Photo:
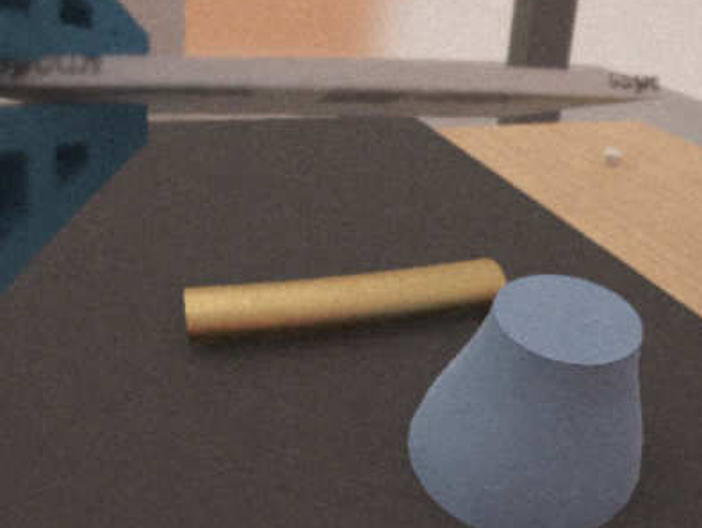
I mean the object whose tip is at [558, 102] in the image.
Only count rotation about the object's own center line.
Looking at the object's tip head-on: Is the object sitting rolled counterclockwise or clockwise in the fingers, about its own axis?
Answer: clockwise
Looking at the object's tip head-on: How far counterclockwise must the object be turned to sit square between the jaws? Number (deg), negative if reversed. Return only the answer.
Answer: 4
